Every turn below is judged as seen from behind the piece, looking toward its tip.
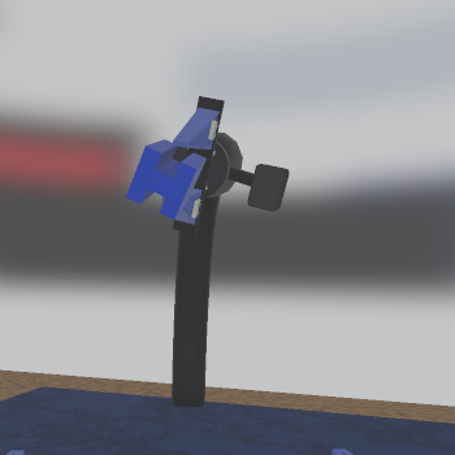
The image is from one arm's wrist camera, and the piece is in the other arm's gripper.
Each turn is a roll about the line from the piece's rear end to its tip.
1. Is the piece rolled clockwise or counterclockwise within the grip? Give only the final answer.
Counterclockwise
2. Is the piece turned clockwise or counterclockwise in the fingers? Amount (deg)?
Counterclockwise, 13°
